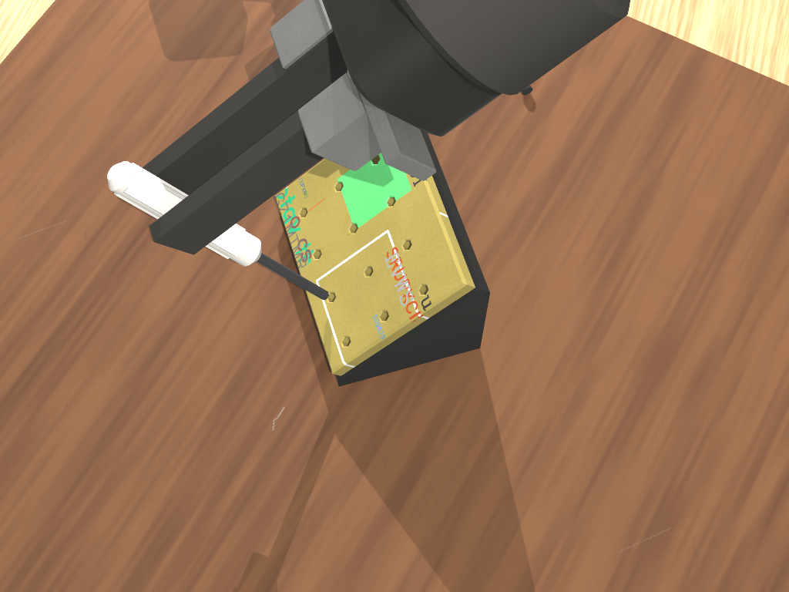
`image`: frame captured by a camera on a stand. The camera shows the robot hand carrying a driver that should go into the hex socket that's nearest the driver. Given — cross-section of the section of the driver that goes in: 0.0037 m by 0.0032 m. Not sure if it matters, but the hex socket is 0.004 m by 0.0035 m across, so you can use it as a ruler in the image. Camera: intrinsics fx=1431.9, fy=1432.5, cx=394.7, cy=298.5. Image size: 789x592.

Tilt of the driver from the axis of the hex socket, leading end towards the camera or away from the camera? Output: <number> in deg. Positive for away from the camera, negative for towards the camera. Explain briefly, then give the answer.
If it were straight, the driver would be seen about 42° from end-on
It's seen about 55° from end-on
Its back end leans 55 - 42 = 13° away from the camera, so its leading end points towards the camera
Answer: -13
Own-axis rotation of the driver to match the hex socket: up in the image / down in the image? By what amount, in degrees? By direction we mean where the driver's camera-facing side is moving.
Can't tell exactly from this view: probably between 28° up and 4° down. A closer look or another angle would help.
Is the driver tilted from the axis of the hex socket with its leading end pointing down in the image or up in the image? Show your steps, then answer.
Leading end at (326, 296)
50 mm back along its center line: (226, 238)
If it were straight, that would be at (235, 267)
The difference has a component of 25.7 px up in the image
At about 2.84 px/mm, that's 25.7 / 2.84 = 9.0 mm
Its back end leans asin(9.0 / 50) = 10° that way, so its leading end points down in the image
Answer: Down
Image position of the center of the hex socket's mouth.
(331, 297)
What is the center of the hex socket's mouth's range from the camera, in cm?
54.1 cm
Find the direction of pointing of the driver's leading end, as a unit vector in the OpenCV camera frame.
[0.68, 0.41, 0.61]
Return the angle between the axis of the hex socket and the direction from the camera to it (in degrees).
42°
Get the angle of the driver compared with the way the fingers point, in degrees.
92°
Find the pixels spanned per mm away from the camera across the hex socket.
2.0
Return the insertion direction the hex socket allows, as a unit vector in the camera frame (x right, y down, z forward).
[0.60, 0.20, 0.78]
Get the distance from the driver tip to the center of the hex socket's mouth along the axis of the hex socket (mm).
2.3 mm
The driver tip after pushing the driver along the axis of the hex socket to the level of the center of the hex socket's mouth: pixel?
(329, 297)
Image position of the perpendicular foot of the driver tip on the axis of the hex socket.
(327, 296)
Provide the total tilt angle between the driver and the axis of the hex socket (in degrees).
16°
